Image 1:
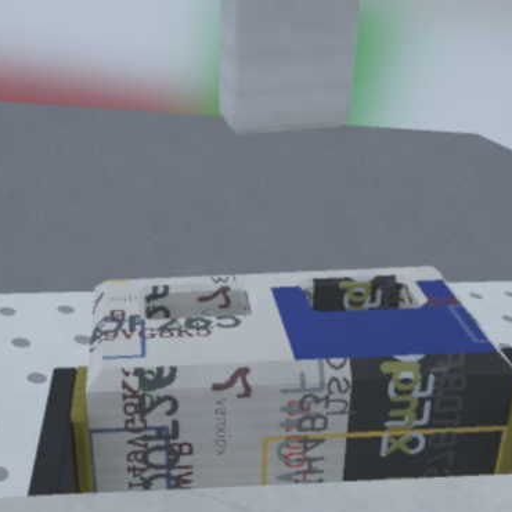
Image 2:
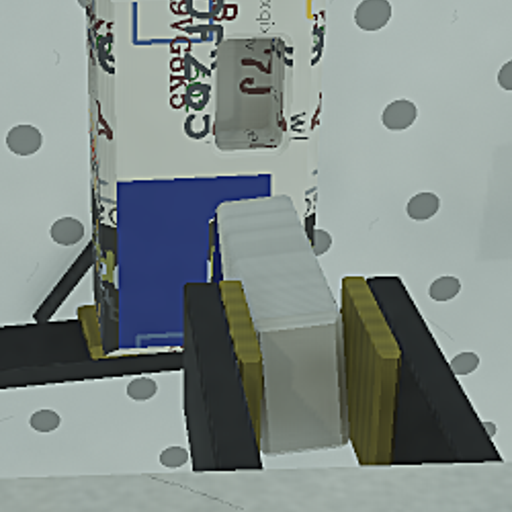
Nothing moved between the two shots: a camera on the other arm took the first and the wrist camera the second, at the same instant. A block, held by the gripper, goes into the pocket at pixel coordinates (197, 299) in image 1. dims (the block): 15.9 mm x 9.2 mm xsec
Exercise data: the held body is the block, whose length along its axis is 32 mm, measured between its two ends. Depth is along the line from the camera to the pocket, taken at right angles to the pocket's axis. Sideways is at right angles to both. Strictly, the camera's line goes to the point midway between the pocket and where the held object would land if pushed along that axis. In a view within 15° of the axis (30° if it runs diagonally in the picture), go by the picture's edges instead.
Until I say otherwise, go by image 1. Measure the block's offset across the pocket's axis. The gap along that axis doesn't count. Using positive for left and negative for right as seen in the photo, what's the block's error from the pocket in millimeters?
-12.0 mm
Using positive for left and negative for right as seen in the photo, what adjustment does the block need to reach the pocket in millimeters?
+12.0 mm
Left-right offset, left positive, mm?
-12.0 mm
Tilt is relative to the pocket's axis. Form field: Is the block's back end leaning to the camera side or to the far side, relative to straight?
The back end leans 4° to the camera side.
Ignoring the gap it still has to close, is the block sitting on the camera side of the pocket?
Yes
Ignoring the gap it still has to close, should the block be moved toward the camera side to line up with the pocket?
No
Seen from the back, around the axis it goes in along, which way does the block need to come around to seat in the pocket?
Clockwise
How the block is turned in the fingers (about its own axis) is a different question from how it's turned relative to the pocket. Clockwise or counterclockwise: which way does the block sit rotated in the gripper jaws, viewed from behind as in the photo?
Counterclockwise
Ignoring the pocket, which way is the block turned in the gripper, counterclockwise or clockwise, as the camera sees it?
It's turned counterclockwise in the gripper.
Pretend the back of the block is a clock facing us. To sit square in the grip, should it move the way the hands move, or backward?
It should move the way the hands move, 6°.
